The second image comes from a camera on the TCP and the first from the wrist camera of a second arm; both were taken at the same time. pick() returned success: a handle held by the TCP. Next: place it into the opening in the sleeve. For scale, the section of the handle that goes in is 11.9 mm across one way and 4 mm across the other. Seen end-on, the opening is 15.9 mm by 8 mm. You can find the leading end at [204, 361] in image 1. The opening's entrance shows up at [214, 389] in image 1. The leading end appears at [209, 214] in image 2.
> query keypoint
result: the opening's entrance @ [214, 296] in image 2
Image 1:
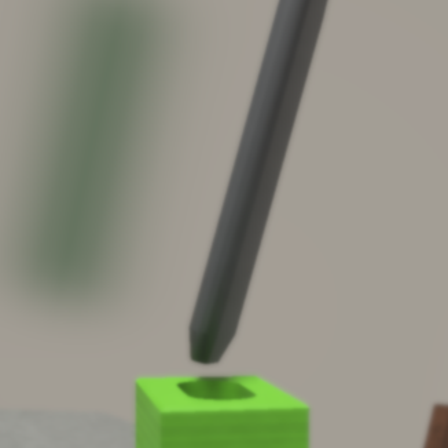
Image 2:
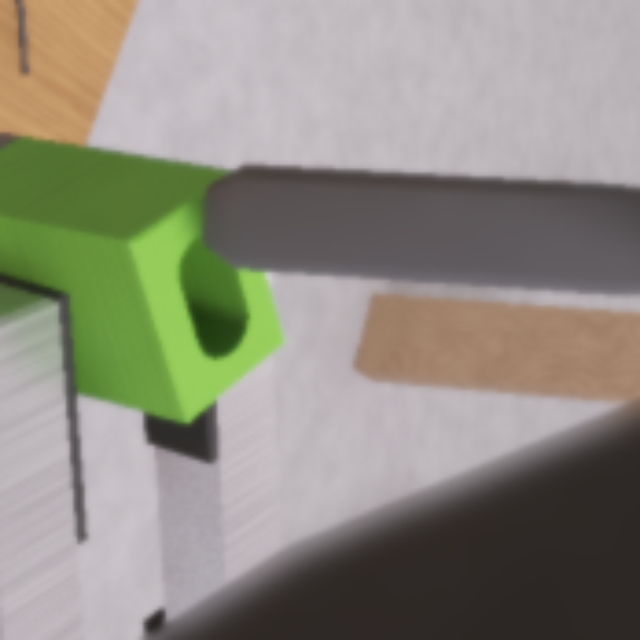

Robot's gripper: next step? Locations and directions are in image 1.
Swing the handle's rear end 15° left, pivoting on its leading end. Roll it 28° counterclockwise, as seen from its rear end. Shift the handle 1.06 cm toward the camera. Then slide it straight in.
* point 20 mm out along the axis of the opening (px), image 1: [216, 220]
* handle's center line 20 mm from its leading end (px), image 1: [246, 211]
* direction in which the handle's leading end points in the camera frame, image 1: [-0.27, 0.96, 0.06]
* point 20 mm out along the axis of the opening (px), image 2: [351, 324]
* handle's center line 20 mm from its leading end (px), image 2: [378, 225]
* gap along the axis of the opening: 0.21 cm
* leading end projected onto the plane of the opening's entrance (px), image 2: [195, 212]
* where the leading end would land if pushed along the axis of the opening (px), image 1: [204, 377]
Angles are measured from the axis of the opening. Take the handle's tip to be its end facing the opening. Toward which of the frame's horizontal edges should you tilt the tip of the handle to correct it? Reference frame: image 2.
Toward the top edge
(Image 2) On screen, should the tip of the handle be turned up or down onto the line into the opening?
up
